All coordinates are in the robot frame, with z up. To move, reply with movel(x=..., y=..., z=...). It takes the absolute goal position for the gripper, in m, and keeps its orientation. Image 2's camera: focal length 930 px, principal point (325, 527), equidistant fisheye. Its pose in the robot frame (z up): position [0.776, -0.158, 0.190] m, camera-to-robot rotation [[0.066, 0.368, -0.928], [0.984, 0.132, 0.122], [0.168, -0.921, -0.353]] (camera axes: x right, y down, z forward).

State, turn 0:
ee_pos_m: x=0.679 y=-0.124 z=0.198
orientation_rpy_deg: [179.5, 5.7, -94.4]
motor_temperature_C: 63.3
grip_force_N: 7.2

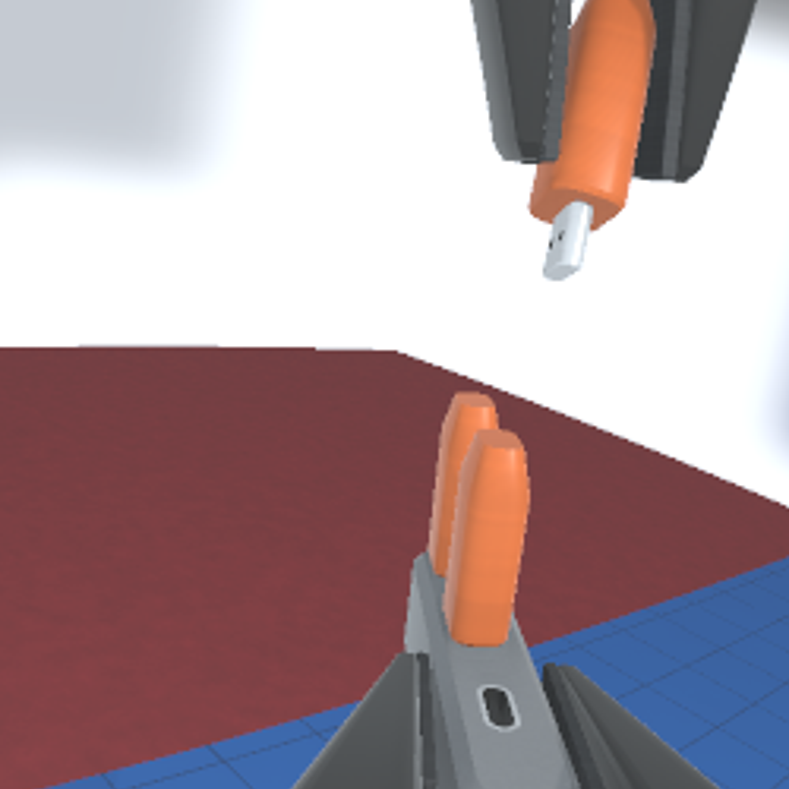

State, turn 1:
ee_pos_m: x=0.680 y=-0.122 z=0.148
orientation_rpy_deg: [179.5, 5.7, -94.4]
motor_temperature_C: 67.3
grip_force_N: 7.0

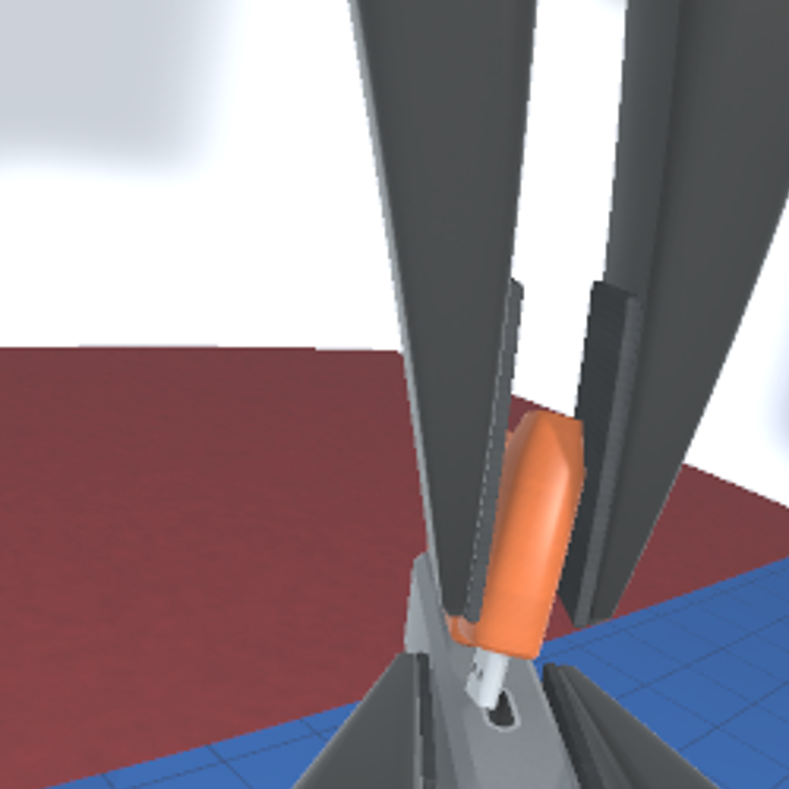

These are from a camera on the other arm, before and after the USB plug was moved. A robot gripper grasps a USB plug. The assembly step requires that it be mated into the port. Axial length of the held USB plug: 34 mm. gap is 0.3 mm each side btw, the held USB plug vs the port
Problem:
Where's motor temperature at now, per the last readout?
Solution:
67.3 C
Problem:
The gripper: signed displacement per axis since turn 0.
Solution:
x=0.001 y=0.002 z=-0.050
